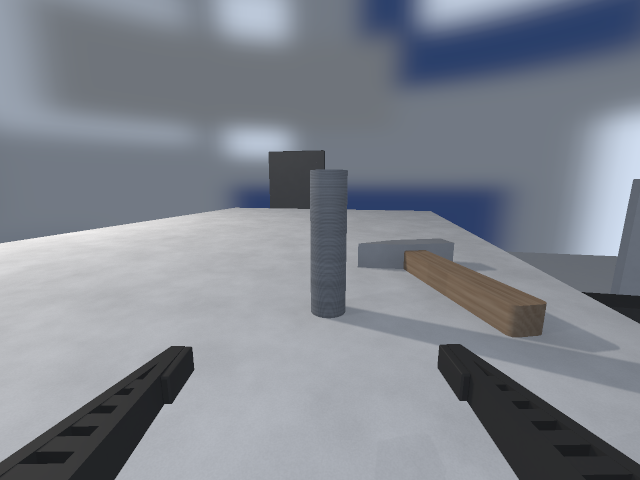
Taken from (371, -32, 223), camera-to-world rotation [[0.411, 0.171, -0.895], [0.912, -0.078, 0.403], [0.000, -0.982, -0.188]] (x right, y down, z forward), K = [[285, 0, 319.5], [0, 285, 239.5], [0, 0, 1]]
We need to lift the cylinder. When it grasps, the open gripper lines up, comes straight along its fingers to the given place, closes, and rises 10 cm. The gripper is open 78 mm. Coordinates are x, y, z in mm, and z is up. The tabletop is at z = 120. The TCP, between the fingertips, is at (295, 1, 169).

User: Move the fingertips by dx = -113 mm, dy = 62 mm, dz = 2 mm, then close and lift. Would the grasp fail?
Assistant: Yes.

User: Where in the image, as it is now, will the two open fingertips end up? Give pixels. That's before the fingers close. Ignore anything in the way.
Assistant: (280, 254) and (382, 254)

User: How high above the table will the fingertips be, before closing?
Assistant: 52 mm
